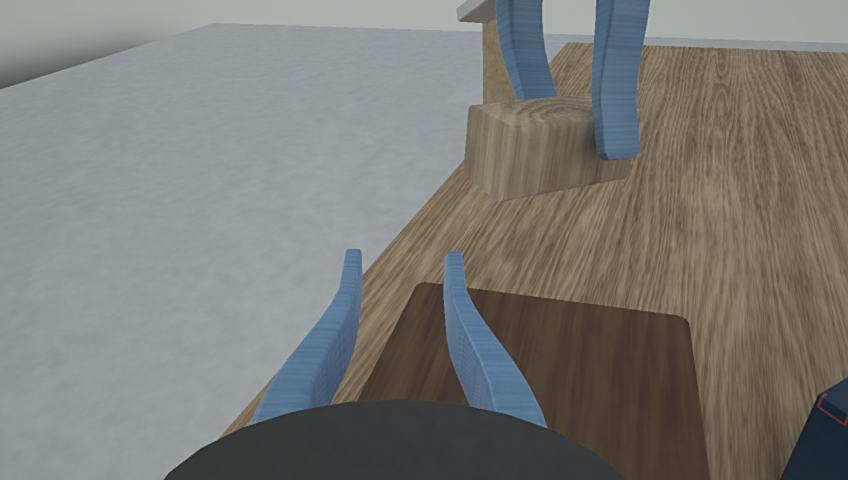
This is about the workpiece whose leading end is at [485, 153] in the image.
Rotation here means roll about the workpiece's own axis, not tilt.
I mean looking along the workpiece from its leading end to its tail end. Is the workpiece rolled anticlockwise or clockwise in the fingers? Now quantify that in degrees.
Clockwise, 28 degrees

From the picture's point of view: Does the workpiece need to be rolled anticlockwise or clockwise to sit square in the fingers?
Anticlockwise
